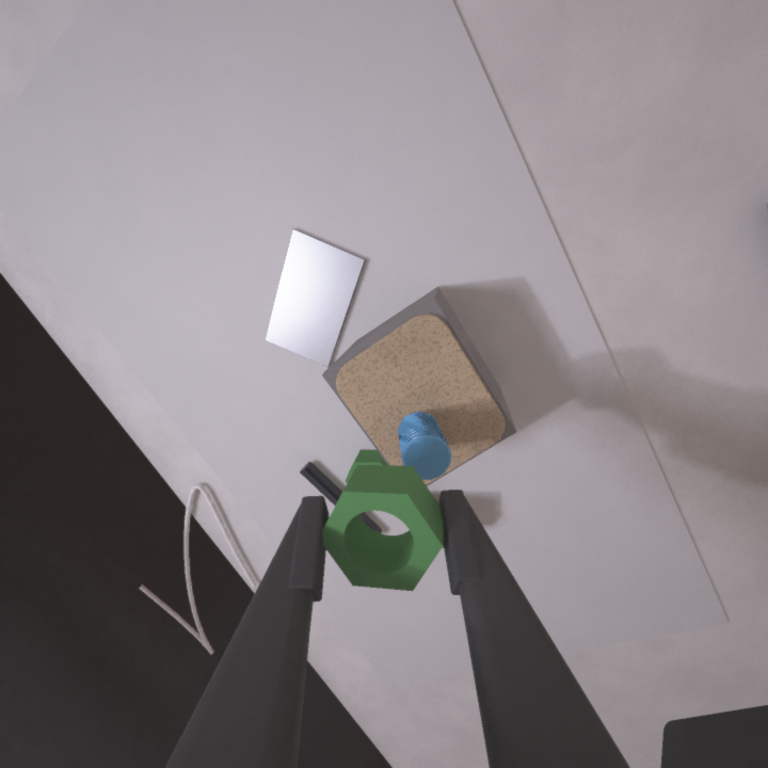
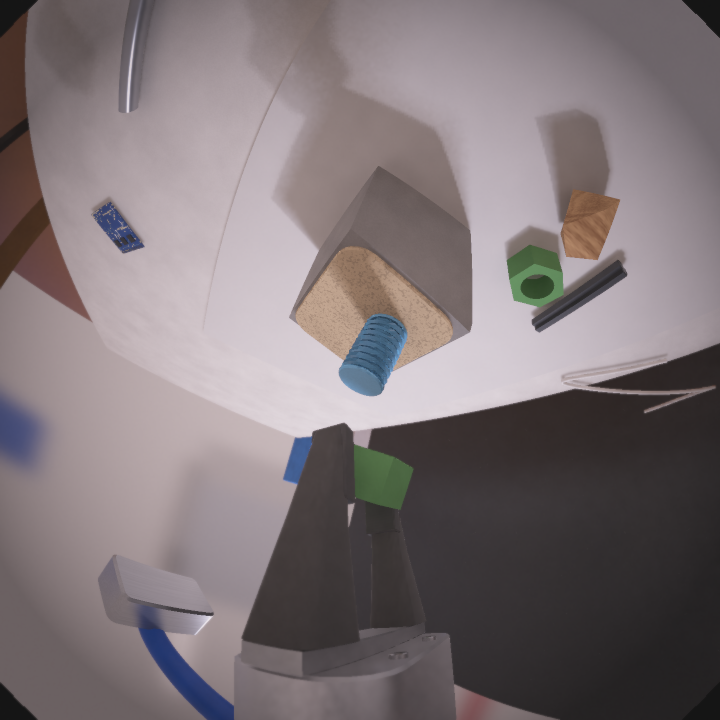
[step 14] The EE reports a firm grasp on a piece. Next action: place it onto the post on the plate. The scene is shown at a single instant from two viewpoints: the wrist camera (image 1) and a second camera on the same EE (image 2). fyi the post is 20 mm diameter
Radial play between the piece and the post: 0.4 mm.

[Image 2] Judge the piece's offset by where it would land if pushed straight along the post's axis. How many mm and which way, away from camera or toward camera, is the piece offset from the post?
9.1 mm away from the camera.

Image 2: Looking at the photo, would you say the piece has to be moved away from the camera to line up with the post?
No

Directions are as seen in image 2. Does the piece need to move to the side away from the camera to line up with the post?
No

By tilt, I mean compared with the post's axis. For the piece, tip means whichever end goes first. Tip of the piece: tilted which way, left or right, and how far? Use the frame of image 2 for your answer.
6° to the left

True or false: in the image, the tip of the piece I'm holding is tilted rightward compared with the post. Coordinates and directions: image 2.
False

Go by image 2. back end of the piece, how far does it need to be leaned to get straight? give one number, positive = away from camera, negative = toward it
-9°

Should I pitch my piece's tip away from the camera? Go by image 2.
Yes.

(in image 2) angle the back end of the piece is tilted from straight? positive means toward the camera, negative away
-9°

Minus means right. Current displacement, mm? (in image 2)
-15.2 mm

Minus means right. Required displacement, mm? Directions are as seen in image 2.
15.2 mm

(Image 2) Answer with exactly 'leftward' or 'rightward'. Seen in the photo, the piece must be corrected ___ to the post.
leftward
